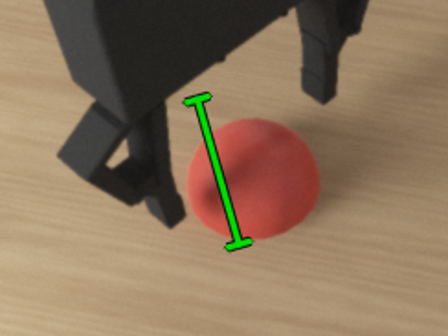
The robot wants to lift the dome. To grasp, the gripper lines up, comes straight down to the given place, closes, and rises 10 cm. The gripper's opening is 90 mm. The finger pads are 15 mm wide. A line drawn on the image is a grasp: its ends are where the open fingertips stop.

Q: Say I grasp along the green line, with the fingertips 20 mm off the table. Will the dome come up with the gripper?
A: No
